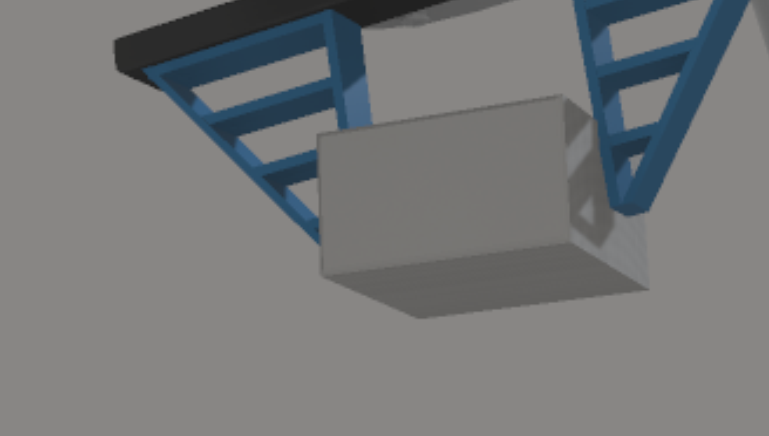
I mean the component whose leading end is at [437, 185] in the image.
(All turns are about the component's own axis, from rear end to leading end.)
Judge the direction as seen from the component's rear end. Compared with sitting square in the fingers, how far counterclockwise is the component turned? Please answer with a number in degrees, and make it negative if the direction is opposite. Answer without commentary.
6

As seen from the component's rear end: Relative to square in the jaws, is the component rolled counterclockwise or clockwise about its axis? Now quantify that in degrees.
6° counterclockwise

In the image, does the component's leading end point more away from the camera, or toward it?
Toward

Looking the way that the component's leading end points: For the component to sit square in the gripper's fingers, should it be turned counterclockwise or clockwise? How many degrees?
6° clockwise
